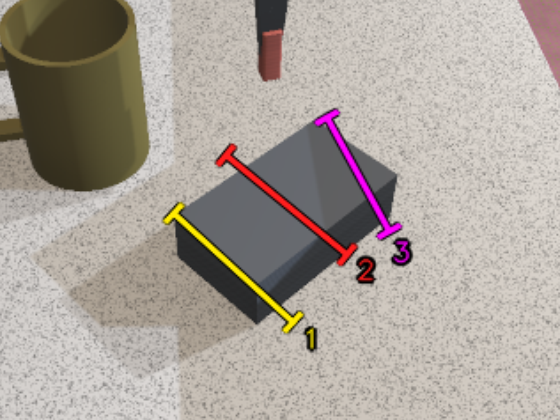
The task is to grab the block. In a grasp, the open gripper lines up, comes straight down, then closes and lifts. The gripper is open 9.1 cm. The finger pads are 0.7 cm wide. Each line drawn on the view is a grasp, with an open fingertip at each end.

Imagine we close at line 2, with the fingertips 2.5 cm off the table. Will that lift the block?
Yes
